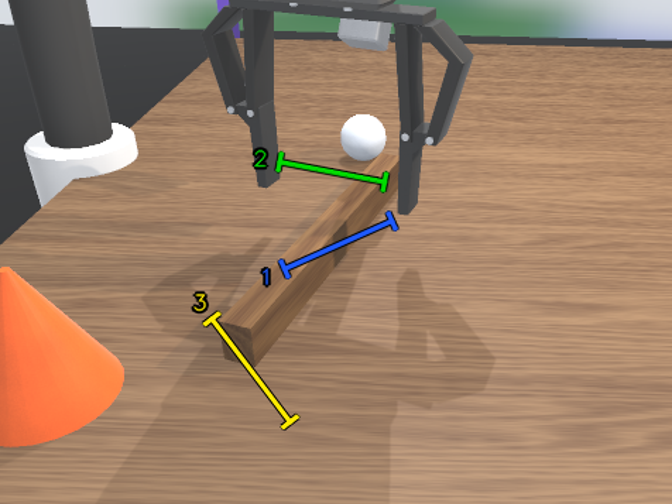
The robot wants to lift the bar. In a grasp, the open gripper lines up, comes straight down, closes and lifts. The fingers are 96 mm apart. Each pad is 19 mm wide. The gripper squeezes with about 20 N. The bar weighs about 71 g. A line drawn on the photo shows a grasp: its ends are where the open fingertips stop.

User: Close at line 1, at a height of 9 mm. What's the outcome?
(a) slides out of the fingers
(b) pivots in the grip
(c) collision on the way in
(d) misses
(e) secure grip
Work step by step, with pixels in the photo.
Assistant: Open fingertips: (284, 269) and (391, 220)
Way in: a finger hits the bar at (283, 255).
Answer: c
